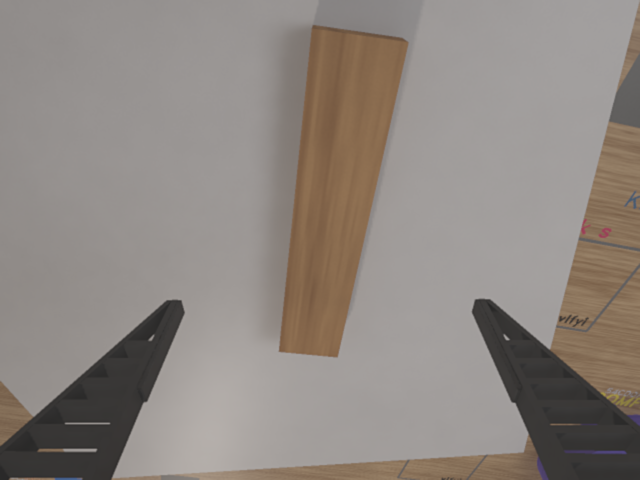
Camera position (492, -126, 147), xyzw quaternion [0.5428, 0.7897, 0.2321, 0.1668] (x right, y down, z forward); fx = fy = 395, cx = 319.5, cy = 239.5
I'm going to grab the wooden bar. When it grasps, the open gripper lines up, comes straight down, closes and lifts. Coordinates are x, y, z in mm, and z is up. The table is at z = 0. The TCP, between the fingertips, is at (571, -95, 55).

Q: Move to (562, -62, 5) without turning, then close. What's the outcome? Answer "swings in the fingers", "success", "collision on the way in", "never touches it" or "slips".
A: collision on the way in

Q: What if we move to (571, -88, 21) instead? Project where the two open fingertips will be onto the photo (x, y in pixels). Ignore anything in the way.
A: (227, 250) and (459, 249)

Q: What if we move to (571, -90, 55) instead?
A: (198, 310) and (485, 309)

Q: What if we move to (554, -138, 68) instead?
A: (1, 244) and (371, 242)

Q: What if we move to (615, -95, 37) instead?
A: (177, 351) and (398, 350)

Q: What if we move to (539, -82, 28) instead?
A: (261, 195) and (532, 192)

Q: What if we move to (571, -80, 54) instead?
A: (228, 314) and (509, 314)

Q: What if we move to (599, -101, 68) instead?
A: (136, 388) and (419, 389)
